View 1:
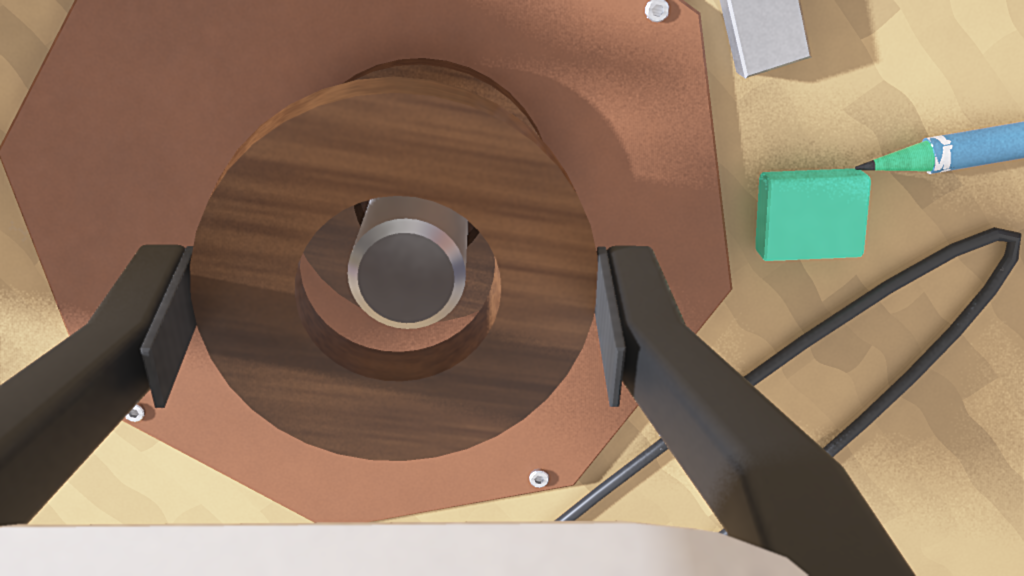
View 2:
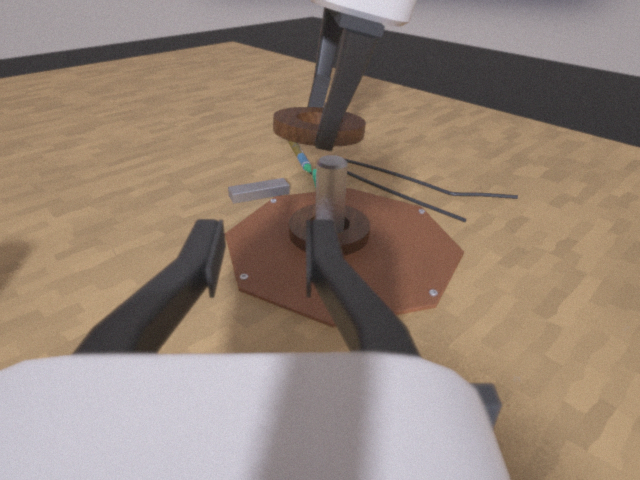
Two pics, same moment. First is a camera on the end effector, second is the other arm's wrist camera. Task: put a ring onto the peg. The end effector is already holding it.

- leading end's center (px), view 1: (398, 266)
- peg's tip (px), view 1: (406, 278)
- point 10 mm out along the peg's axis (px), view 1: (402, 299)
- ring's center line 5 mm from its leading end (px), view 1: (398, 279)
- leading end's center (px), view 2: (318, 132)
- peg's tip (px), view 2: (332, 160)
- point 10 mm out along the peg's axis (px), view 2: (332, 146)
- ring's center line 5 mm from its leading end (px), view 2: (319, 125)
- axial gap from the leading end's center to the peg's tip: 20.0 mm
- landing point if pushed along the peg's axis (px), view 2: (318, 160)
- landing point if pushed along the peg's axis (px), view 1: (407, 227)
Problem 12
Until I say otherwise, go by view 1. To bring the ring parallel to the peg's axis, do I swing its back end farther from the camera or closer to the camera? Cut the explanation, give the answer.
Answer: closer
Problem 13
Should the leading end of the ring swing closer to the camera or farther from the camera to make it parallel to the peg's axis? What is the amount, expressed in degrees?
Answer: farther, 3°
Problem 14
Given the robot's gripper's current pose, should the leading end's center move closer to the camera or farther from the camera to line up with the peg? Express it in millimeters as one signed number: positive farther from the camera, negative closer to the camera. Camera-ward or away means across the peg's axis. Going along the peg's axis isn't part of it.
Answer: 9.6
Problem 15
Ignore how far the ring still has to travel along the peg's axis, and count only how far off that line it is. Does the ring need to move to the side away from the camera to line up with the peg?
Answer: Yes
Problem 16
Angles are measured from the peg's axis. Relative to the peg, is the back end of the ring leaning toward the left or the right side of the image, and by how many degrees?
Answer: Toward the right side, 5 degrees
